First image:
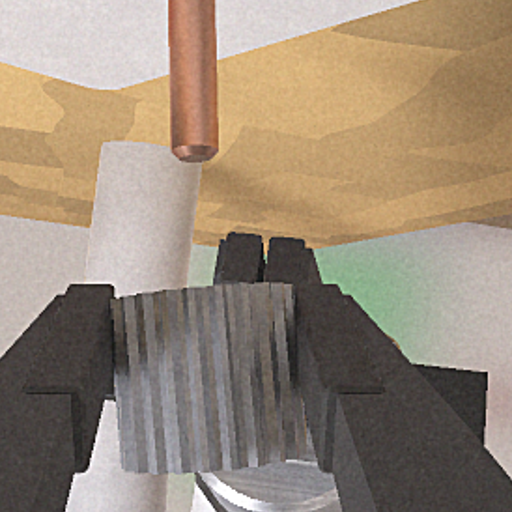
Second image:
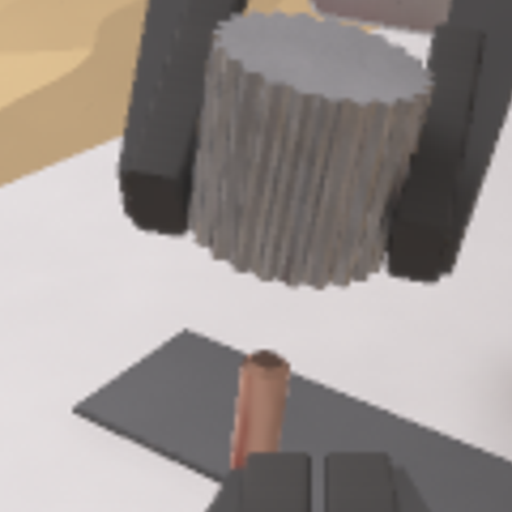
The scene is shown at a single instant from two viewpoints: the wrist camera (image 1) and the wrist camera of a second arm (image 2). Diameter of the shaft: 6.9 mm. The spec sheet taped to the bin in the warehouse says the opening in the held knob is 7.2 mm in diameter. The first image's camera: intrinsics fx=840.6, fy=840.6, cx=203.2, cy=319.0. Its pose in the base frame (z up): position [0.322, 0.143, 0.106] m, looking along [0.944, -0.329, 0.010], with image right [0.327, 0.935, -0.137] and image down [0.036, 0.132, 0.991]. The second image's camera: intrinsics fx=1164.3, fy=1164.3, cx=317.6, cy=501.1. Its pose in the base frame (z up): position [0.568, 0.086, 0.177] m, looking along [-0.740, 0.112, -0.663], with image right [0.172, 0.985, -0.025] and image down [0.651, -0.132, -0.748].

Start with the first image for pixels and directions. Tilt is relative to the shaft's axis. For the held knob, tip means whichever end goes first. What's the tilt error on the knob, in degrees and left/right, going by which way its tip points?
4° left
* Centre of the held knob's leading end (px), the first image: [200, 294]
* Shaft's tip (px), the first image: [194, 158]
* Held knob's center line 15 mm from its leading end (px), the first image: [209, 399]
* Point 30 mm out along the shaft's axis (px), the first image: [198, 369]
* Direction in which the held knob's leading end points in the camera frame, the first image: [-0.09, -1.00, 0.04]
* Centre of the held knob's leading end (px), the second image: [286, 234]
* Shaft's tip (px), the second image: [267, 359]
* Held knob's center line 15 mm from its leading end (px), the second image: [310, 123]
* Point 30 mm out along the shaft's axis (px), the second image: [294, 154]
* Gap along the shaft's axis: 19 mm
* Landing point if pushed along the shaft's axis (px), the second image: [269, 360]
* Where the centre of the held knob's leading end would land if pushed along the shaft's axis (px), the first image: [197, 159]
